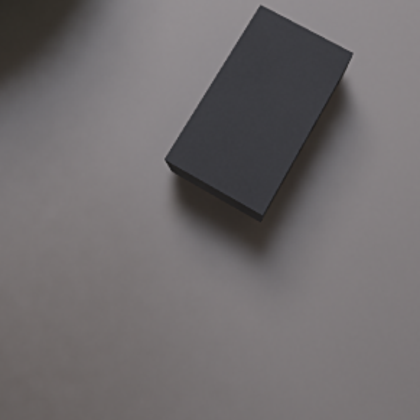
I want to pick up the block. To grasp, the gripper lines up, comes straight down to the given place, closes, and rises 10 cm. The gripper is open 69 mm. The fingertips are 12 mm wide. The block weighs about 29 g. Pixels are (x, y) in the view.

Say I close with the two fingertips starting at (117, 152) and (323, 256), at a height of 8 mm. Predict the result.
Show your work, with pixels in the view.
Way in: clear.
The fingers overlap it by 10 mm from their tips.
Width at the pads: 31 mm
Once gripped, the pads press on it head-on.
Weight: about 29 g
Center of mass: (260, 113), 27 mm horizontally from the middle of where it's gripped
The pads can hold that.
Answer: It's held firmly, and lifts cleanly.
